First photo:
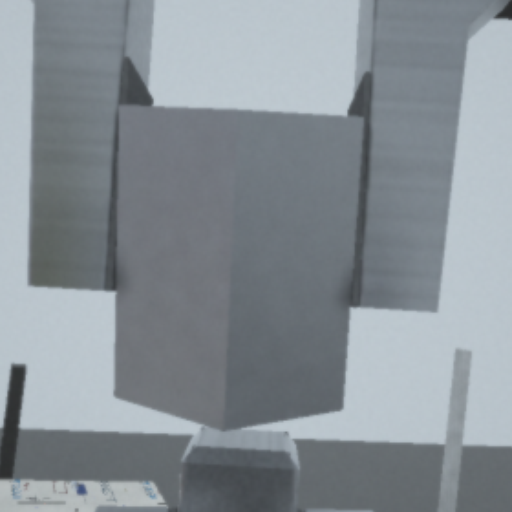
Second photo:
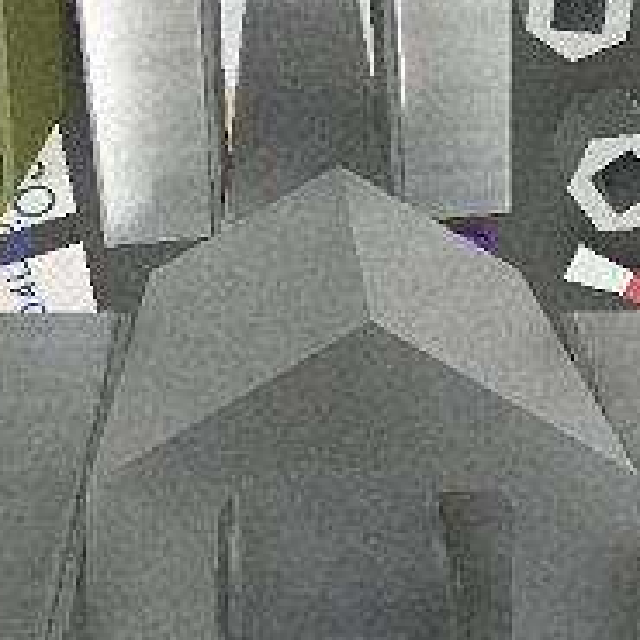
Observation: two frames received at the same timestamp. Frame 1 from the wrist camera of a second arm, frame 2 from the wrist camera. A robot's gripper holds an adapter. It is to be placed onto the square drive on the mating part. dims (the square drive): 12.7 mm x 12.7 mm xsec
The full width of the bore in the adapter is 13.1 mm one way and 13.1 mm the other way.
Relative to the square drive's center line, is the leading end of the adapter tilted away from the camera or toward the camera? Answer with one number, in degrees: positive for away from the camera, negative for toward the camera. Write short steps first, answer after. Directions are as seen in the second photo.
If it were straight, the adapter would be seen about 33° from end-on
It's seen about 21° from end-on
Its tail end leans 33 - 21 = 12° toward the camera, so its leading end points away from the camera
Answer: +12
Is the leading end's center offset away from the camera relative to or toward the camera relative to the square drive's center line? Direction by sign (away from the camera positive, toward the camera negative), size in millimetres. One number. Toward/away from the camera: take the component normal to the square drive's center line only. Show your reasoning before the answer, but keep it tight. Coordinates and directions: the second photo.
The second photo: leading end at (334, 376), square drive at (308, 318)
The first photo: leading end at (232, 382), square drive at (242, 438)
Let g be the gap along the axis, d the offset away from the second photo's camera, and s the offset to the right in the second photo
s ≈ 1.6 mm
In the second photo it looks 3.7 mm out along the axis: 0.51 g + 0.86 d - 0.01 s = 3.7
In the first photo it looks 6.2 mm out along the axis: 0.98 g + 0.22 d - 0.01 s = 6.2
Solving: g = 6.2 mm, d = 0.6 mm
Answer: +0.6
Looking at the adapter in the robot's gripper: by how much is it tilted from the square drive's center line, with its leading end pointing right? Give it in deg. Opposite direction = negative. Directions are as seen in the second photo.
-1
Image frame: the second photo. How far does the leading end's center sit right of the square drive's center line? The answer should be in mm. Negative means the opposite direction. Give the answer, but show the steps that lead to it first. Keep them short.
Leading end at (334, 376), square drive at (308, 318)
Gap along the axis ≈ 6.2 mm
Pushed straight on, it lands at (331, 325)
Its miss has a component of 22.6 px right
Scale that way ≈ 14.12 px/mm
Offset = 22.6 / 14.12 = 1.6 mm
Answer: +1.6
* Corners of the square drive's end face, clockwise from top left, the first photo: (201, 426), (287, 431), (290, 452), (192, 446)
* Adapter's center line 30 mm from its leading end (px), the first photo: (243, 120)
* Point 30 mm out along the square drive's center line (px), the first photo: (257, 178)
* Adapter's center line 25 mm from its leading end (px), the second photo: (356, 572)
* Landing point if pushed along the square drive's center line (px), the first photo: (228, 436)
